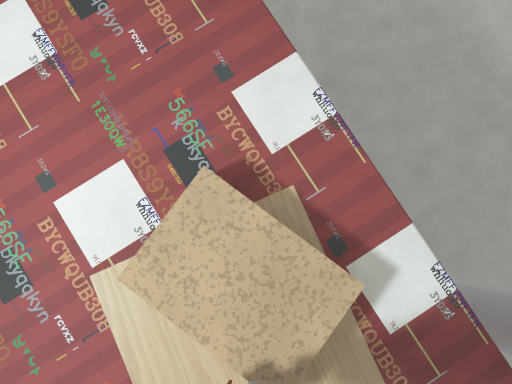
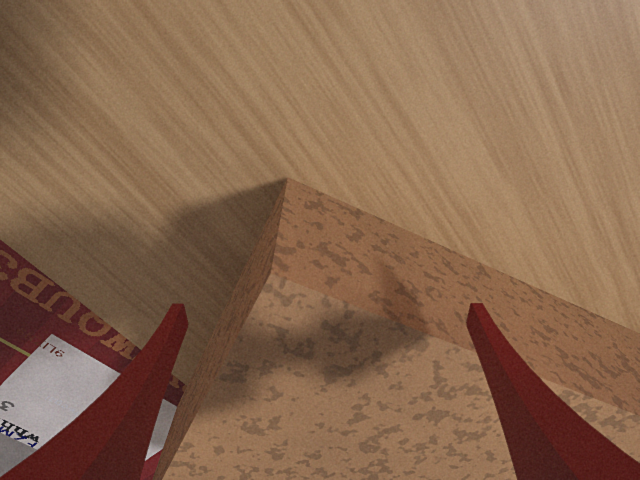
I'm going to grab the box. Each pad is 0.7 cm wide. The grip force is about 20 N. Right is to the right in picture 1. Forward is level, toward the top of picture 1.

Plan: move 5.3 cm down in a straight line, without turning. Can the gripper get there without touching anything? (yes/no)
no
